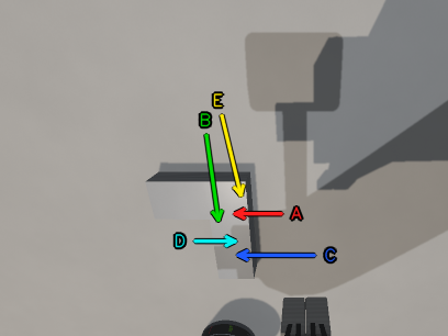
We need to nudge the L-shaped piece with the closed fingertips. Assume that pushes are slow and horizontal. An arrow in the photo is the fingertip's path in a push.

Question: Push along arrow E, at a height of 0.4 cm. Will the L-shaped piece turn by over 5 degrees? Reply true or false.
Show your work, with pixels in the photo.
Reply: The push goes from (221, 115) to (240, 195).
In the photo, it goes mostly down.
The center of mass is at (218, 217). Projected to the push's height, it's at (220, 213).
The push's line passes right of the center of mass.
Pushing down, right of the center of mass, turns it clockwise.
Answer: true
